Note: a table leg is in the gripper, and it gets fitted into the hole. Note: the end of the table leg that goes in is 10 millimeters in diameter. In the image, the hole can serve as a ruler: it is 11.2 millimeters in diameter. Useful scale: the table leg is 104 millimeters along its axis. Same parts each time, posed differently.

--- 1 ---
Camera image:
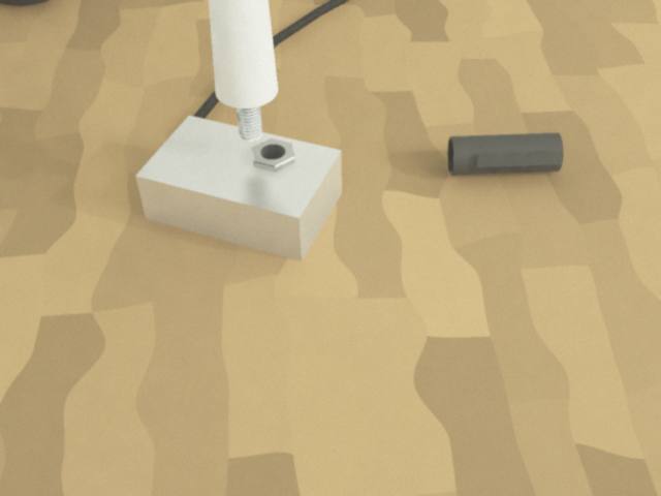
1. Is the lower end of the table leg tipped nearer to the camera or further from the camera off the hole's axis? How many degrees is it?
Further, 1°
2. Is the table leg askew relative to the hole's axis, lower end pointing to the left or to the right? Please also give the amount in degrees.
Left, 1°
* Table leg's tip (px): (251, 135)
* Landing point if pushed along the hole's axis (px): (253, 153)

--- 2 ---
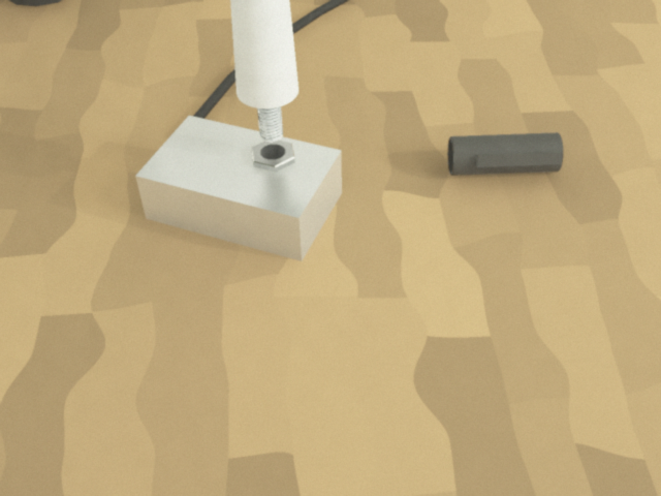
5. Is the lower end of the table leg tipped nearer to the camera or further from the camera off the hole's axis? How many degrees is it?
0°
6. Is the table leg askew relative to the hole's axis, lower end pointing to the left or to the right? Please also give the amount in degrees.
0°
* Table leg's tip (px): (271, 135)
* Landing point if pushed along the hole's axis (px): (272, 151)

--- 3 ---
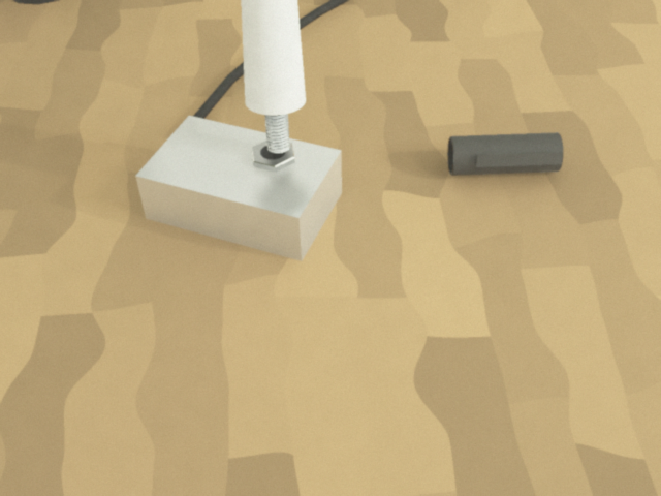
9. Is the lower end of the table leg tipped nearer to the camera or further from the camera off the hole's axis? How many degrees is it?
Nearer, 7°
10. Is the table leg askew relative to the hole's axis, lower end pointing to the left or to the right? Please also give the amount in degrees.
Left, 1°
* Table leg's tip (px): (278, 147)
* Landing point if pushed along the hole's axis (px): (278, 150)

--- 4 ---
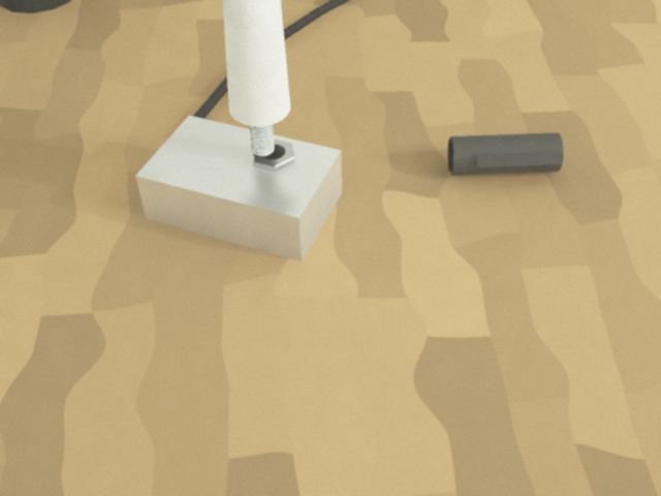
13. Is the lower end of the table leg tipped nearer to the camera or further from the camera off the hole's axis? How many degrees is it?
Further, 3°
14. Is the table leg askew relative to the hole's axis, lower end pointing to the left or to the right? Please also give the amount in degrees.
Left, 1°
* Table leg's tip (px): (262, 148)
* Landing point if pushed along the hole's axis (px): (263, 152)

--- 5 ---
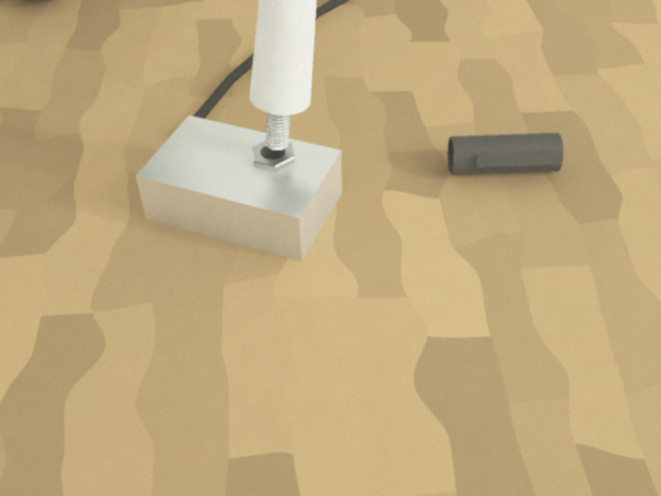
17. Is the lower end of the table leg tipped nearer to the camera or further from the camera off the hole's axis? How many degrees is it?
Nearer, 3°
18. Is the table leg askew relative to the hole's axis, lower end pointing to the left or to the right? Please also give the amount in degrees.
Left, 8°
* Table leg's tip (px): (276, 144)
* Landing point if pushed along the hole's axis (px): (276, 150)

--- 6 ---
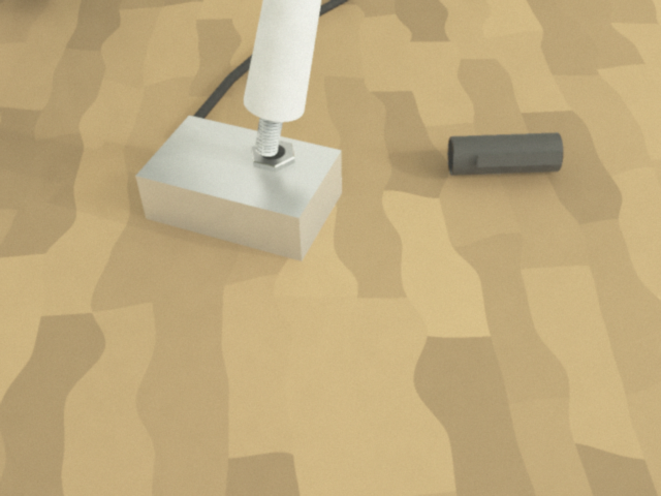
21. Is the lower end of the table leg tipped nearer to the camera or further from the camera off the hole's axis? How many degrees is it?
Nearer, 3°
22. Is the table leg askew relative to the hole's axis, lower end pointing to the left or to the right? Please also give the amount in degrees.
Left, 13°
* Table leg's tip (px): (265, 150)
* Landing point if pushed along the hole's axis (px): (266, 156)

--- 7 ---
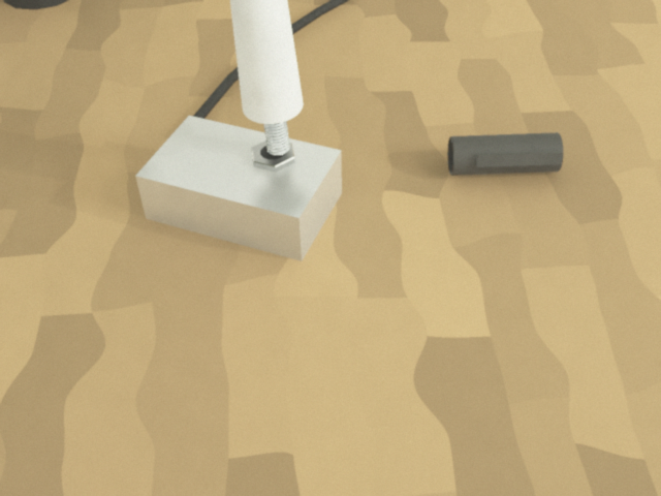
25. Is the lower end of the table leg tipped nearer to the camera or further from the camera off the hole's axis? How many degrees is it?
0°
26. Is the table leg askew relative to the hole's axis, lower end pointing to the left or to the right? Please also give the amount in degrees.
Right, 3°
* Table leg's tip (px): (278, 148)
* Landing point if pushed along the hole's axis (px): (278, 149)

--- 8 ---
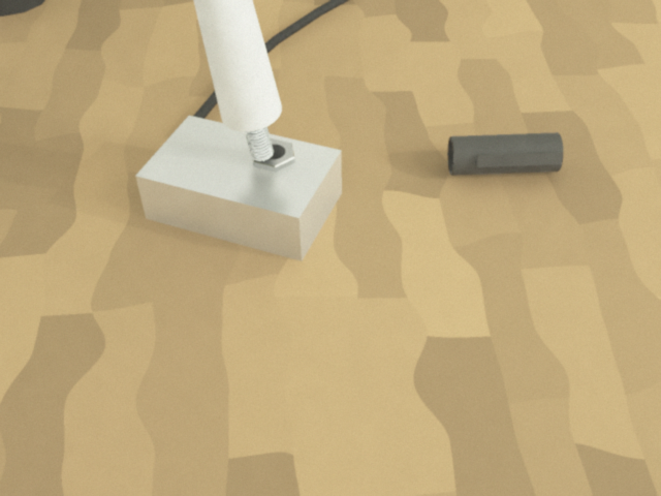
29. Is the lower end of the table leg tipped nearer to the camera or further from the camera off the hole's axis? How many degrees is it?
Further, 1°
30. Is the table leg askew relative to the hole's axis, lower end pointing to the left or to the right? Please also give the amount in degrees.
Right, 7°
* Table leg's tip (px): (262, 154)
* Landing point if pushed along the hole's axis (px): (262, 155)
